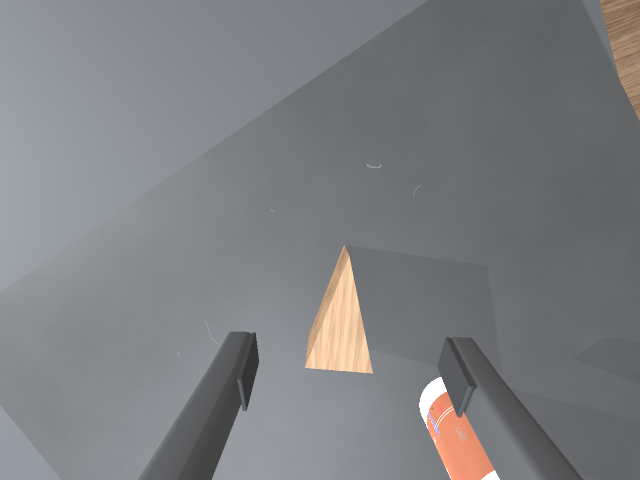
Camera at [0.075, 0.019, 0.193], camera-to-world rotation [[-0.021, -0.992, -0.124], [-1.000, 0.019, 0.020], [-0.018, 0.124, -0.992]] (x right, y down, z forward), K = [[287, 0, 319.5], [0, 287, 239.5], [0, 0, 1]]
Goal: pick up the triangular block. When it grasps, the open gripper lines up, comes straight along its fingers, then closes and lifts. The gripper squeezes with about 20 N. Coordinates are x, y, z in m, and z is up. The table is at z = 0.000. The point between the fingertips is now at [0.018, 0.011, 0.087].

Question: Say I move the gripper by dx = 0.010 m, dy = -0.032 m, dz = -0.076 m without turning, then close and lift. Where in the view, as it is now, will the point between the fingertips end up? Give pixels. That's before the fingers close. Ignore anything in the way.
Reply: [388, 275]

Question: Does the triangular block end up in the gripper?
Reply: No

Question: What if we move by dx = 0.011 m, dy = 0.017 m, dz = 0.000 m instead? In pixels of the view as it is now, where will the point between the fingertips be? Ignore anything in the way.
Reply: [303, 322]

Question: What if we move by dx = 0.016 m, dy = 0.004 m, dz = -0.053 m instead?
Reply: [333, 277]

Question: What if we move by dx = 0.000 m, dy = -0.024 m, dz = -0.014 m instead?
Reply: [399, 332]

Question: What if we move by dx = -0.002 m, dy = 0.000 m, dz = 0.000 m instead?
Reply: [348, 354]

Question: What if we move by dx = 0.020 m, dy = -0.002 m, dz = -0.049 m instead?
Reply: [344, 270]

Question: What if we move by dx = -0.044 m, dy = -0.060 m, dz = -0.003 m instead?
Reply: [492, 442]

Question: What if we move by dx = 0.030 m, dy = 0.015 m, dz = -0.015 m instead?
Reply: [310, 267]

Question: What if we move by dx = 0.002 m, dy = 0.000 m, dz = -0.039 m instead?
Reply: [342, 307]
